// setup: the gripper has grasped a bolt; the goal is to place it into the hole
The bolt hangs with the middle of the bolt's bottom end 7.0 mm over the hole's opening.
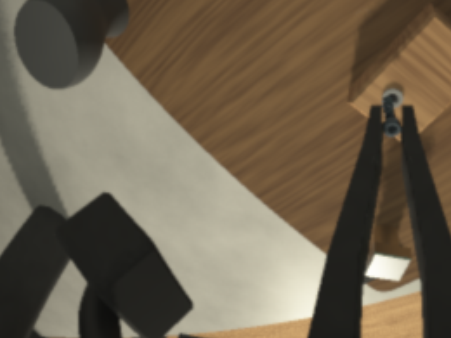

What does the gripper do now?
Swing the bolt's back end 3 degrees left, pivoting on its tip. Shift the bolt 3 mm right and 3 mm away from the camera. Then push it straight in.
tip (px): (387, 100)
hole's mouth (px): (392, 98)
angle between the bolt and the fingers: 12 degrees
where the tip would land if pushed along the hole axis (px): (386, 93)
